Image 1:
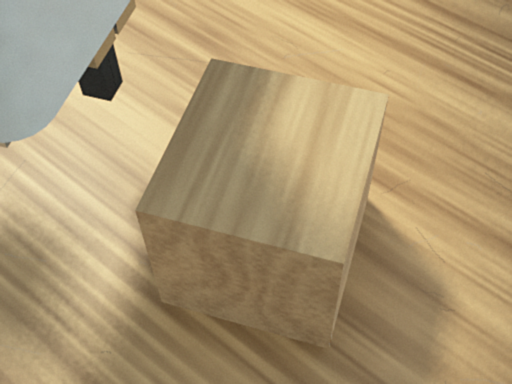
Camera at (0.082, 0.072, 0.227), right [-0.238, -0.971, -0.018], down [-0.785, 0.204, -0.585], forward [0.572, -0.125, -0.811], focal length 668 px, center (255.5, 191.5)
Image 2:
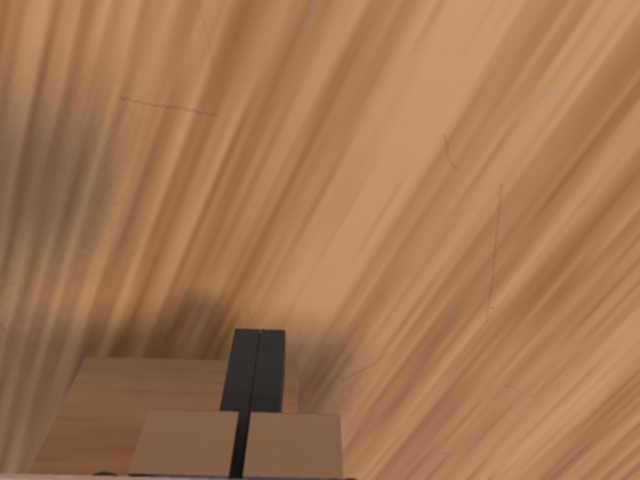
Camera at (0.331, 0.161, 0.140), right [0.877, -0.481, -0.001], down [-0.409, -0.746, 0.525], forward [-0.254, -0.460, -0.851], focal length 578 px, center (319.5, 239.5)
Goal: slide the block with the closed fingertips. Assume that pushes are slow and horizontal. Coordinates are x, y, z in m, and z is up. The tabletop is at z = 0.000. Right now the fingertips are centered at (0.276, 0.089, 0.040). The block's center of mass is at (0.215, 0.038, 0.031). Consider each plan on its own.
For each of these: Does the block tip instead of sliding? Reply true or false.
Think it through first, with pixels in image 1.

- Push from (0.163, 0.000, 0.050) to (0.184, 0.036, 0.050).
Center of mass: (269, 203)
Path: (435, 278) to (302, 244)
The push is 0.050 m up, and the edge of the base is 0.037 m past the center of mass.
Tipping takes table friction over about 0.7, and most tables have less.
Answer: false

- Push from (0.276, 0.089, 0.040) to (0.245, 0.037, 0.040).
Center of mass: (269, 203)
Path: (103, 90) to (251, 123)
The push is 0.040 m up, and the edge of the base is 0.037 m past the center of mass.
Tipping takes table friction over about 0.9, and most tables have less.
Answer: false
